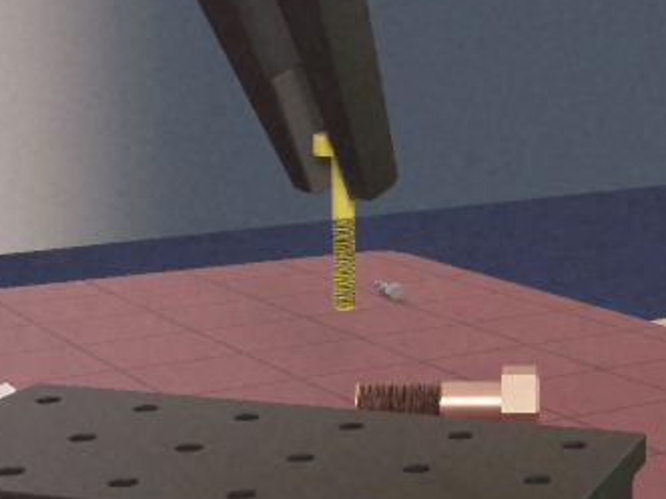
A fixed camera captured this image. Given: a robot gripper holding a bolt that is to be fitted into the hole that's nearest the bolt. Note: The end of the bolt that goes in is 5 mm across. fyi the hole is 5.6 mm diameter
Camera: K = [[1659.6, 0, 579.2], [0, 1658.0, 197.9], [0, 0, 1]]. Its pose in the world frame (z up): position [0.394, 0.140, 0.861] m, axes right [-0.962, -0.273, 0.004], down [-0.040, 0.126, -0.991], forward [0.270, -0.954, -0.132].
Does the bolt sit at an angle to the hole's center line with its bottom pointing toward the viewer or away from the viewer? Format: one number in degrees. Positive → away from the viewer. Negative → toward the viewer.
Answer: 0
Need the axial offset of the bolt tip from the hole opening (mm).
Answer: 27 mm
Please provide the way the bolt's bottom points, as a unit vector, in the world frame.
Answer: [-0.01, 0.00, -1.00]
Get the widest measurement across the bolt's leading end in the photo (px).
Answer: 22 px
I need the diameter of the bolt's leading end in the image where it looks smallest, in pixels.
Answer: 4 px
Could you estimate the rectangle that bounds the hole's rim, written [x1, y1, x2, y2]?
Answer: [339, 422, 363, 429]
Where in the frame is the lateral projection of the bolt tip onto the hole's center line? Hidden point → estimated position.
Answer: (349, 307)
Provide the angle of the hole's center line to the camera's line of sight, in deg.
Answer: 75°
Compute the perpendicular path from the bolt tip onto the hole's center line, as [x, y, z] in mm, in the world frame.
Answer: [-1.0, -0.3, 0.0]
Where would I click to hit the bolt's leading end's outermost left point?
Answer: (334, 308)
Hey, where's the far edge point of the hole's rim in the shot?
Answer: (351, 422)
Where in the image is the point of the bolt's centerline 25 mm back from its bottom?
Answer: (342, 196)
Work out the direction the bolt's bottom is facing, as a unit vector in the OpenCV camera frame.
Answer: [0.00, 0.99, 0.13]
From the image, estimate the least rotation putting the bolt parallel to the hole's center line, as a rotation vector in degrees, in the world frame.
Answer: [0, 0, 0]
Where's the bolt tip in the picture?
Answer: (345, 307)
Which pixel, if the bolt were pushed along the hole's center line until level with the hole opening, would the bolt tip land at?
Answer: (347, 426)
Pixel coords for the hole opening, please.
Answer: (351, 426)
